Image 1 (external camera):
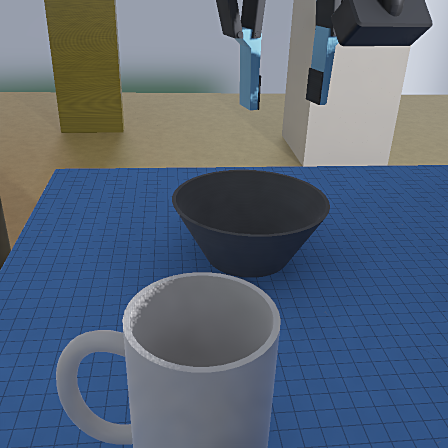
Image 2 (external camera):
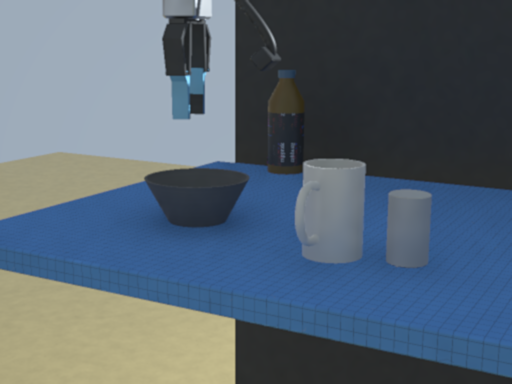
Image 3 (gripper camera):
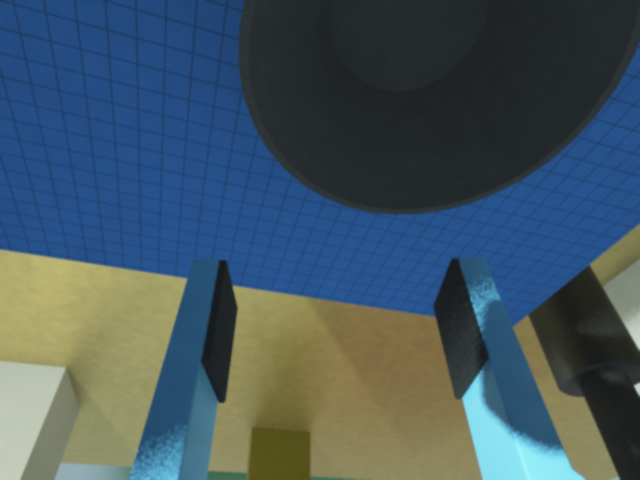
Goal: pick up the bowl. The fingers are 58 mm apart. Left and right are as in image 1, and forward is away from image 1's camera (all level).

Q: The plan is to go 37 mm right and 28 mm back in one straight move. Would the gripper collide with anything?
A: No.
